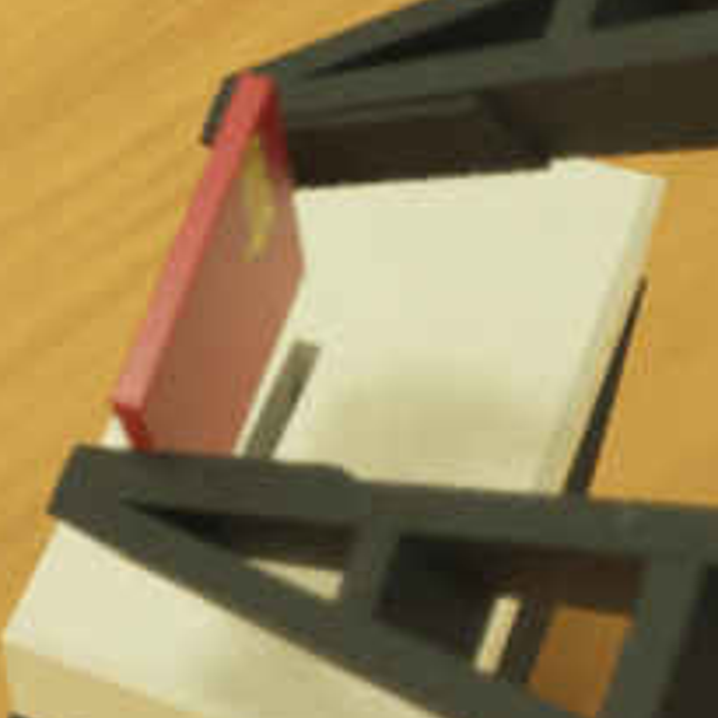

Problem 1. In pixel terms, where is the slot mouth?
[257, 453]
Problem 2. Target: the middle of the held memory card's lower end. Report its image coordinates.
[240, 403]
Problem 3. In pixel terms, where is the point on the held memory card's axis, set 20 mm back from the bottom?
[212, 307]
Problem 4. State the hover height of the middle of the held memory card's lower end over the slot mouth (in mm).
12.4 mm
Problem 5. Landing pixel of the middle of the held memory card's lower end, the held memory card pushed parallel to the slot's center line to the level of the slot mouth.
[238, 489]
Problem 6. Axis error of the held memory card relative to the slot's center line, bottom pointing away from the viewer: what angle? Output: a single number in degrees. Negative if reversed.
15
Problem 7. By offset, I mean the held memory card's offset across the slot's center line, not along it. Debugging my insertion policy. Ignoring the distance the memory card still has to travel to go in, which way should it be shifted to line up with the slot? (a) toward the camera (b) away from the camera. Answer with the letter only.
b
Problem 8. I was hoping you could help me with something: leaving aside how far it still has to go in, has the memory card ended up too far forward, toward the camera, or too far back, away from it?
forward
